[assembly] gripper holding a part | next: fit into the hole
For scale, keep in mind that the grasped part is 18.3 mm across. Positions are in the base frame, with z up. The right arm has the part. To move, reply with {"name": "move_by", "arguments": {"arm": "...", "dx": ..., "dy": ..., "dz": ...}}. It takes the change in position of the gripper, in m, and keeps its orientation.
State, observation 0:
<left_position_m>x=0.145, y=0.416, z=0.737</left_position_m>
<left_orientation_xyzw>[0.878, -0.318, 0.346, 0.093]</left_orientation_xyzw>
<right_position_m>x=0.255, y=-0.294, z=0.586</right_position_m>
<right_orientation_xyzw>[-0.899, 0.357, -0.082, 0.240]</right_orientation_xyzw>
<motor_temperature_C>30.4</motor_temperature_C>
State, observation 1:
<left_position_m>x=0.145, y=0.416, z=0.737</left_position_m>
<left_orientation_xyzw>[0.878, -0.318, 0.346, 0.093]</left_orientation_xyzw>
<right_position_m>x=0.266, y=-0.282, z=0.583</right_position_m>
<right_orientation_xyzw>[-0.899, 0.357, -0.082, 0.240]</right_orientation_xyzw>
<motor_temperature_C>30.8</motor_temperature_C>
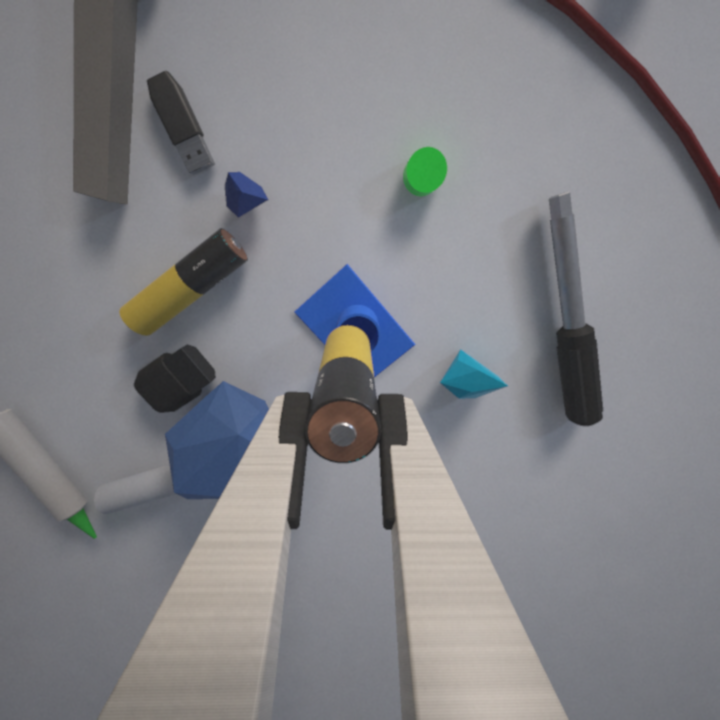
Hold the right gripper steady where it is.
{"name": "move_by", "arguments": {"arm": "right", "dx": 0.000, "dy": 0.000, "dz": 0.000}}
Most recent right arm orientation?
[-0.899, 0.357, -0.082, 0.240]
